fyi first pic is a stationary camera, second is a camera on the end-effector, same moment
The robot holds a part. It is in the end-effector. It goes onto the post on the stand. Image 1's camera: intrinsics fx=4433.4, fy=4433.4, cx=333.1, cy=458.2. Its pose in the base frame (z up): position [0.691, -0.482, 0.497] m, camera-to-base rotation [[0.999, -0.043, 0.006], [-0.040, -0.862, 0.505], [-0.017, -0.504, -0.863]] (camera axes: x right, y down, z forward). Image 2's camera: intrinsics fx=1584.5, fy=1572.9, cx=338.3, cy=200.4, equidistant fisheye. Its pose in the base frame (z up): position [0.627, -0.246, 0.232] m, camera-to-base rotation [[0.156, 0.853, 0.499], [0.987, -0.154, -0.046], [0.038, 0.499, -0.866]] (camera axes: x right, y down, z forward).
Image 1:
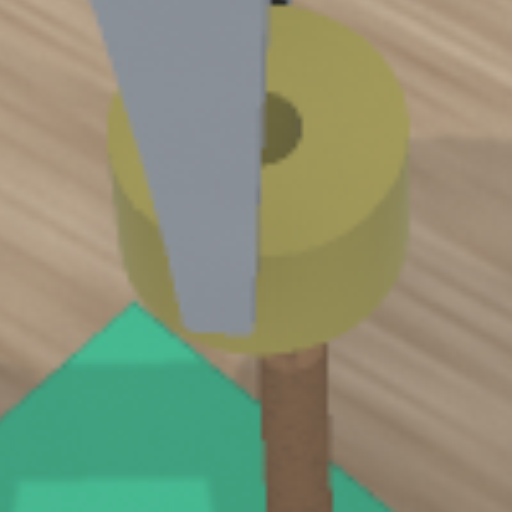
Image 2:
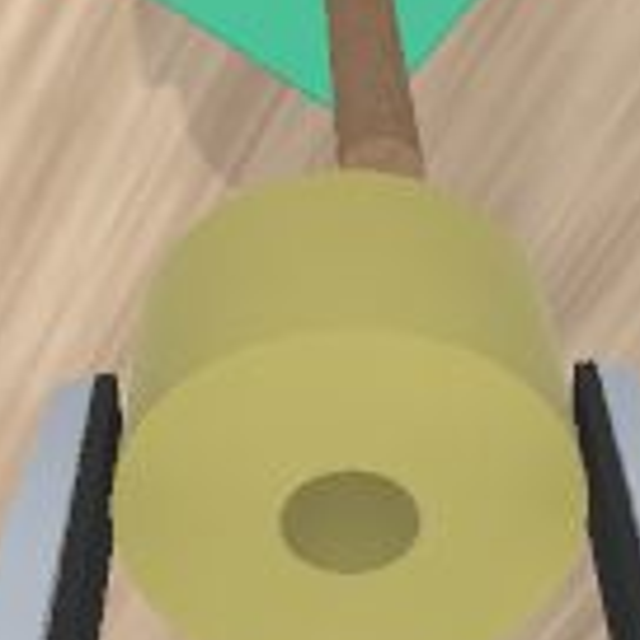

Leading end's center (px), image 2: (345, 347)
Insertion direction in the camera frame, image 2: [-0.04, -0.50, 0.87]
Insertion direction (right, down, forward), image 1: [0.02, 0.50, 0.86]
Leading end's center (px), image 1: (263, 230)
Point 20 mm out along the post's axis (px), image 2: (400, 322)
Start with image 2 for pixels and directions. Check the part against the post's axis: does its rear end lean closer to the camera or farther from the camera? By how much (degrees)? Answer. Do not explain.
0.0 degrees
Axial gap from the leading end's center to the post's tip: 25 mm
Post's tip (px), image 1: (291, 335)
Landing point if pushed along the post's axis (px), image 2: (332, 168)
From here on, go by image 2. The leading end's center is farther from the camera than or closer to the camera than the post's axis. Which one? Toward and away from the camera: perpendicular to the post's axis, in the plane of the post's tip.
Closer
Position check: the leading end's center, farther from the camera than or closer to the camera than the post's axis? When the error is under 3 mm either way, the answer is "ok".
ok
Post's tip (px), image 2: (383, 183)
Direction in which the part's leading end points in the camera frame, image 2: [-0.01, -0.50, 0.87]
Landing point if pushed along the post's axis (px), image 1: (271, 368)
